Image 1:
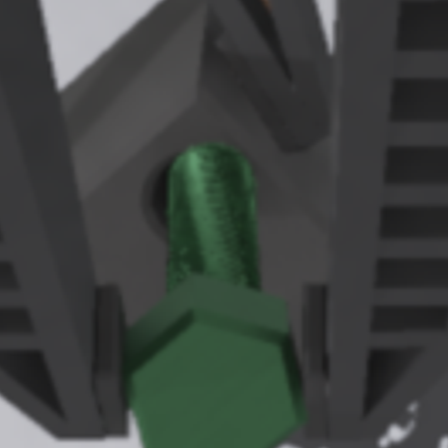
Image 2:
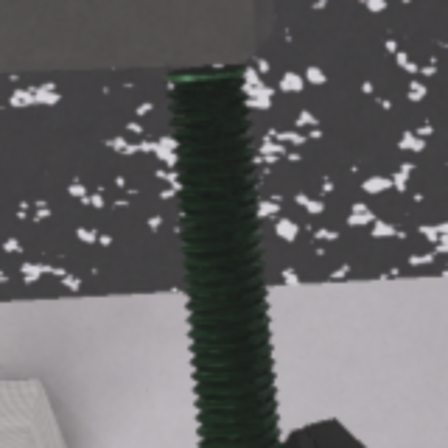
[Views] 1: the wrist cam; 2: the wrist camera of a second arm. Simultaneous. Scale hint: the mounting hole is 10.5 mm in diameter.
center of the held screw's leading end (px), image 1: (212, 181)
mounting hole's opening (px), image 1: (194, 201)
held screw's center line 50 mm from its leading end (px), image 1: (214, 363)
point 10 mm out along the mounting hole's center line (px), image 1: (191, 234)
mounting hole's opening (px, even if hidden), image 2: (174, 59)
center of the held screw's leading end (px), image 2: (206, 69)
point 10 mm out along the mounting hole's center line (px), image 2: (178, 147)
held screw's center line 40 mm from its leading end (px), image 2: (237, 415)
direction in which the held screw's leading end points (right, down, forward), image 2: [-0.09, -0.99, -0.06]
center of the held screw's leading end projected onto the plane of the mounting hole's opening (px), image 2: (205, 59)
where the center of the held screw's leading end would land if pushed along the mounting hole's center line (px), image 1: (213, 178)
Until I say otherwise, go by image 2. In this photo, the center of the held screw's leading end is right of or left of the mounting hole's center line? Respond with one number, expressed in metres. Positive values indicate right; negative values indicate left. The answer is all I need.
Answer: 0.0035
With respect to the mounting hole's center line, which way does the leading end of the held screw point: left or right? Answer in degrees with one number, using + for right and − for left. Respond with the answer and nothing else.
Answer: -3
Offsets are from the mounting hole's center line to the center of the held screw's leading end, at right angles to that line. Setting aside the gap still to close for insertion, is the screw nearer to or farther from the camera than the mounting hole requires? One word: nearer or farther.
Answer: nearer
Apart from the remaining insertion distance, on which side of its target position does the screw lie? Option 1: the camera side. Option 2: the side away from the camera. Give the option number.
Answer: 1
